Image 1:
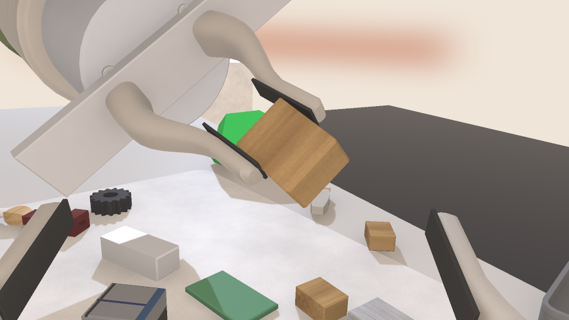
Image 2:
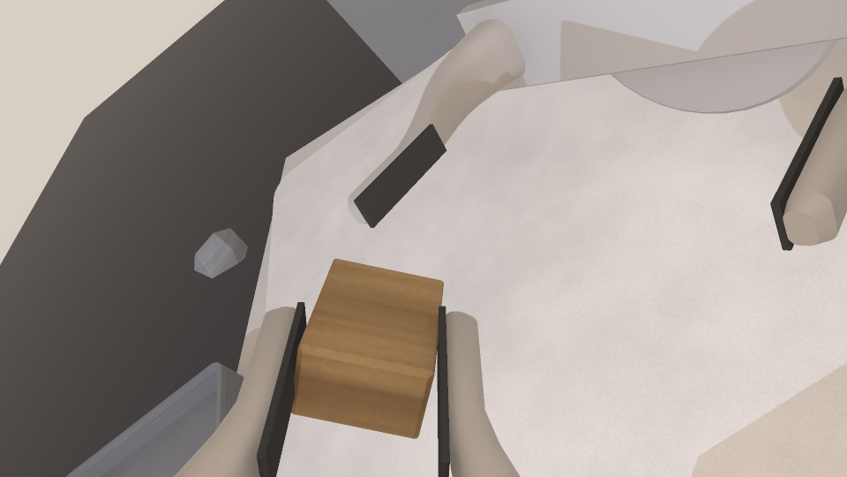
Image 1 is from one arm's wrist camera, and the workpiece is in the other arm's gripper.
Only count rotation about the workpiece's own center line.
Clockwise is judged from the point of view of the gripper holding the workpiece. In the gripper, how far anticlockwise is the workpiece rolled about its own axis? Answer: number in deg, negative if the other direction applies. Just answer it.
-9
